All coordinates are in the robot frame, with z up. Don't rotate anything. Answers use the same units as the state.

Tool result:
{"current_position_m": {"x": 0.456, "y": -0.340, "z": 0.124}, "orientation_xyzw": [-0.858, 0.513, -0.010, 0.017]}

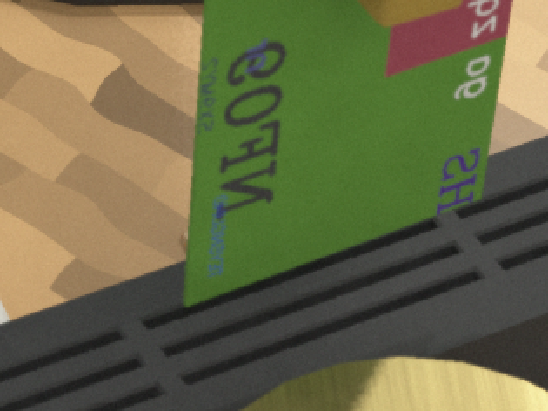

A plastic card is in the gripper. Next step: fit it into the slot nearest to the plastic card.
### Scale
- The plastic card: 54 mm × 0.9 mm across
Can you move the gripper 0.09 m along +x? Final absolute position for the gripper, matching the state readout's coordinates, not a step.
{"x": 0.546, "y": -0.340, "z": 0.124}
